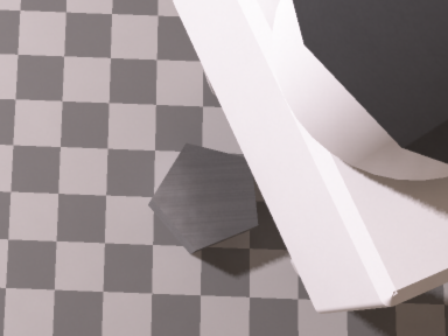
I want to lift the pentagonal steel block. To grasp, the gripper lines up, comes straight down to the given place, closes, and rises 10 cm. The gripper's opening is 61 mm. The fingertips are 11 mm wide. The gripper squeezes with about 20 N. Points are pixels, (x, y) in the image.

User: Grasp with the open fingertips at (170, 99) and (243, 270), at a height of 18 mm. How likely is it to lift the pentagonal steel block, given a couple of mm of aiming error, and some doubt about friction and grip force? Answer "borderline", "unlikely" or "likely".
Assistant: unlikely
